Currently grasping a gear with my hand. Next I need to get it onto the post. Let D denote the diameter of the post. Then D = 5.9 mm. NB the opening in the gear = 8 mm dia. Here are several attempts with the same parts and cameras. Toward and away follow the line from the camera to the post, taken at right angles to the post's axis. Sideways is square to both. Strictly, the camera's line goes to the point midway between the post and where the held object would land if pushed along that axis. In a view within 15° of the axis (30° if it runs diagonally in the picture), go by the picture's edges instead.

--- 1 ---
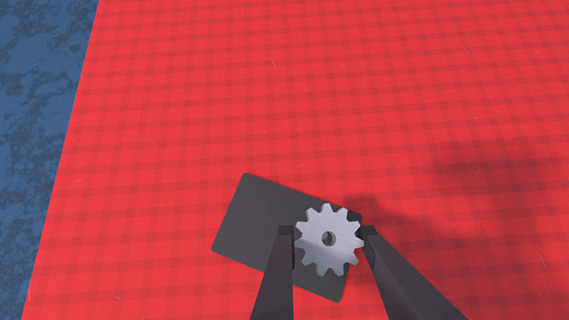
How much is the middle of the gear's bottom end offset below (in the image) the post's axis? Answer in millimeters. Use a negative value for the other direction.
+2

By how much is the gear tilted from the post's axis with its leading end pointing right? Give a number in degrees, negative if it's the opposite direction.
-1

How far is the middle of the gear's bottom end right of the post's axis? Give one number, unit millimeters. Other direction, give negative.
0
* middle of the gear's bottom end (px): [325, 238]

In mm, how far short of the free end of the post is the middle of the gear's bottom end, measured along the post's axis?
Hard to tell when looking along the axis: about 8 to 25 mm. A side view would help.

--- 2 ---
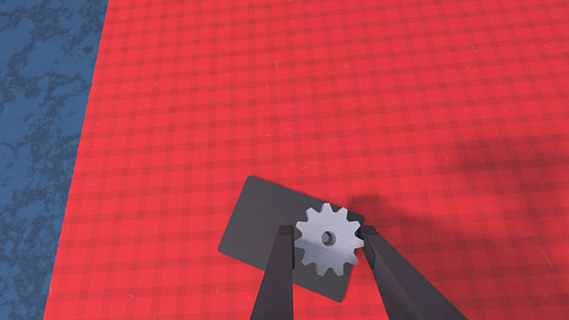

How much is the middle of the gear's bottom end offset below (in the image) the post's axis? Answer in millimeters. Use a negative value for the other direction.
0

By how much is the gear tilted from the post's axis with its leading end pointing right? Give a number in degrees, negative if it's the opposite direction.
-3

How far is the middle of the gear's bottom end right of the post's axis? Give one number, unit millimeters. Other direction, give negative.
0
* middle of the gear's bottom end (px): [325, 238]

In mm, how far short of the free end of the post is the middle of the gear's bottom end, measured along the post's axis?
Hard to tell when looking along the axis: about 12 to 30 mm. A side view would help.

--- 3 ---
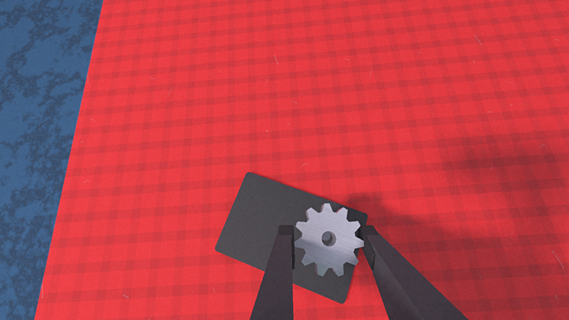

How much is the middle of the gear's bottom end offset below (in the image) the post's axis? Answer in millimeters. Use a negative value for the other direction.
+1

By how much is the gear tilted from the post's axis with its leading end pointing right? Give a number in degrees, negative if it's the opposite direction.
-4

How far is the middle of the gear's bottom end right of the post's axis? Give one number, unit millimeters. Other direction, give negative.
-1
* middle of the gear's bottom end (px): [325, 238]

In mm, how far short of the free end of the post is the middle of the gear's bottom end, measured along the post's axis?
Hard to tell when looking along the axis: about 4 to 22 mm. A side view would help.

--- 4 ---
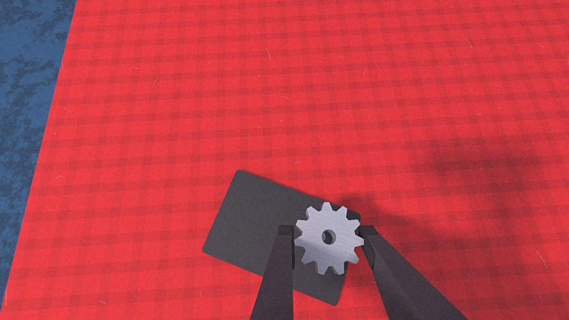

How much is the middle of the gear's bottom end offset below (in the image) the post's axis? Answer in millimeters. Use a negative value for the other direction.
+1

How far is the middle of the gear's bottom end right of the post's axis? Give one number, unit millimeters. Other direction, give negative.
+2
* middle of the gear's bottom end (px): [325, 238]

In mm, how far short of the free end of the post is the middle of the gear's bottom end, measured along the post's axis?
Hard to tell when looking along the axis: about 0 to 16 mm. A side view would help.

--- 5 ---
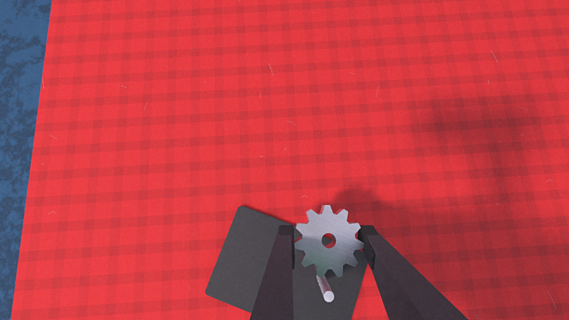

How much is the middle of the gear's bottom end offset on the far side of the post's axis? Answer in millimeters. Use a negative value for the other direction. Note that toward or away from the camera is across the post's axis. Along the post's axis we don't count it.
-29
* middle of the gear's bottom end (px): [325, 237]
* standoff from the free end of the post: 3 mm

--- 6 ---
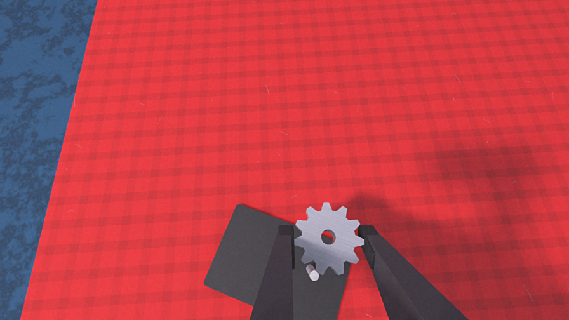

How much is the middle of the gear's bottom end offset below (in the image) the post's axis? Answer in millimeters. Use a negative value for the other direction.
-23

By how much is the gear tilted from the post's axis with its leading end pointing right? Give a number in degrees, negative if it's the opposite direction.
+2

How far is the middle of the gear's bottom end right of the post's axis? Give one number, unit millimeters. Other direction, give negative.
+6
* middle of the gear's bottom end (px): [326, 238]

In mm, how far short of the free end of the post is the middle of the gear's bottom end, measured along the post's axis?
Hard to tell when looking along the axis: about 18 to 37 mm. A side view would help.

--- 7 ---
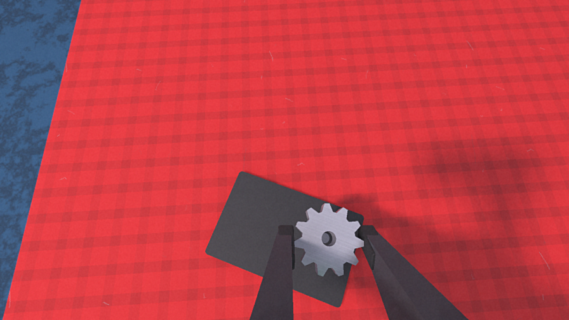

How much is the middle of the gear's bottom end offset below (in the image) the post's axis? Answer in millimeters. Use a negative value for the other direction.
0

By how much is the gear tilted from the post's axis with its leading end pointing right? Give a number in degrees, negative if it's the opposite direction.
0

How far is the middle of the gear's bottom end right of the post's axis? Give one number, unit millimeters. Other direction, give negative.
0
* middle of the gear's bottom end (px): [325, 238]

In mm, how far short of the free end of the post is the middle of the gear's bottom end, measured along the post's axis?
Hard to tell when looking along the axis: about 0 to 17 mm. A side view would help.

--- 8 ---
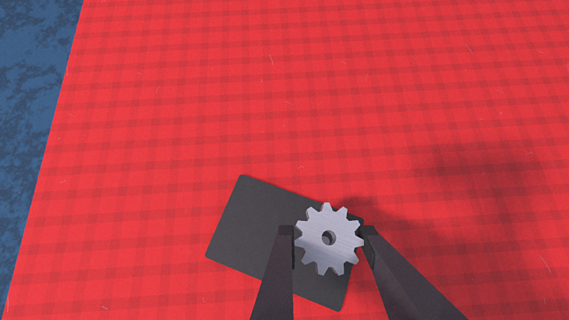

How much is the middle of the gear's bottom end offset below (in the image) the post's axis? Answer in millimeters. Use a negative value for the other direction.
-2

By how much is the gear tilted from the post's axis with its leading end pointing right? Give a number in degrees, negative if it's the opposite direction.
0

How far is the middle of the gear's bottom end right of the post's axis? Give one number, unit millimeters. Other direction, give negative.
0
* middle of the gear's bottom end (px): [325, 238]

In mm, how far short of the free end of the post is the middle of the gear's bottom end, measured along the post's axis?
Hard to tell when looking along the axis: about 0 to 17 mm. A side view would help.
